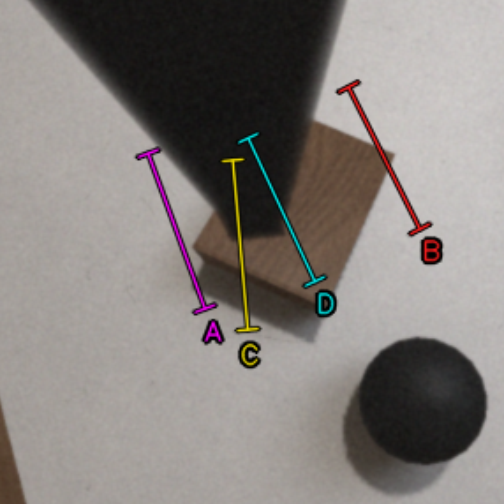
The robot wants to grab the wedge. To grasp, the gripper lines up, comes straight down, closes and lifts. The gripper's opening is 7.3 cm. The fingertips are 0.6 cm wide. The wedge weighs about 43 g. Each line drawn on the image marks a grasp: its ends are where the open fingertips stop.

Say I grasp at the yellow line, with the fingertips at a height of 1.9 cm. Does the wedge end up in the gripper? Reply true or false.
false
